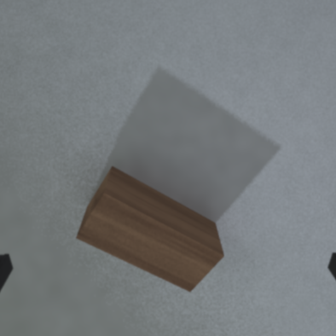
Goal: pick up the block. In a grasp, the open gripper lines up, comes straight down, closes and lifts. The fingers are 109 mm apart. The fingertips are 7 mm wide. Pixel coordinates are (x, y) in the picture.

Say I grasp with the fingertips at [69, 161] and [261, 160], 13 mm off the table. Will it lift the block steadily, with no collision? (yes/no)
no
